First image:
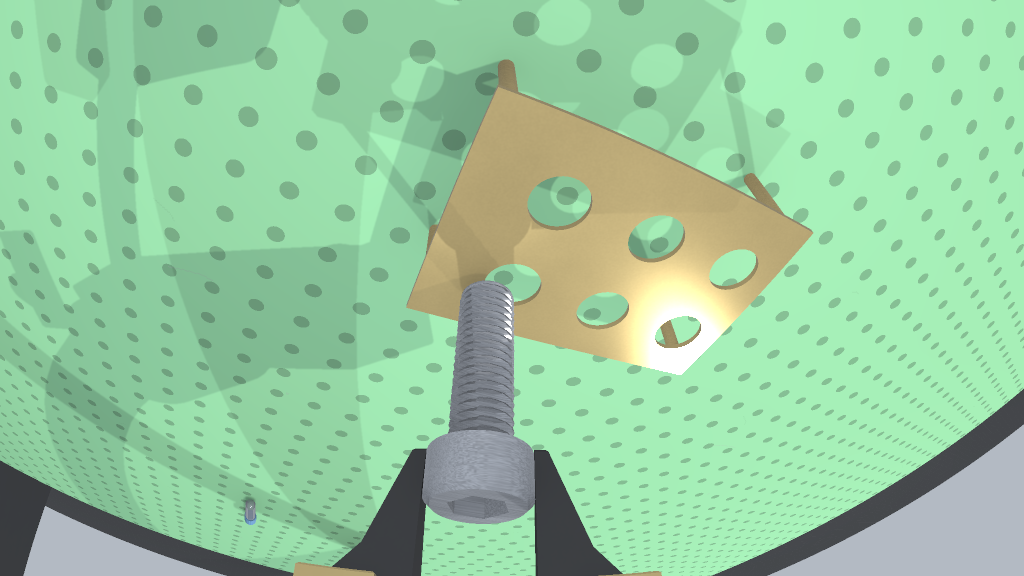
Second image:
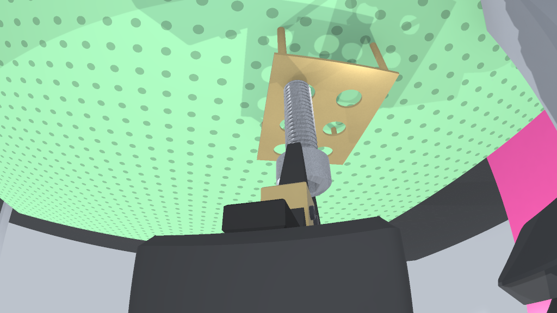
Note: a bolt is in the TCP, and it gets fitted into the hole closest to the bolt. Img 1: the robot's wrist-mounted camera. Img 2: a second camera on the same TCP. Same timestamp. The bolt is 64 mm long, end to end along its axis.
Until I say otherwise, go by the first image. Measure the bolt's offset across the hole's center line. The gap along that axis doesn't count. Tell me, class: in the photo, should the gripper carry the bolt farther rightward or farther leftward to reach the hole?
It should carry it farther rightward.
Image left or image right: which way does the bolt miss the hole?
Image left
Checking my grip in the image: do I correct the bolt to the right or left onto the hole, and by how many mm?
Right, 8 mm
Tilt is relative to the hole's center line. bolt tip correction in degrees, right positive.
-2
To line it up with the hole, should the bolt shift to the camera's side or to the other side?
the camera's side
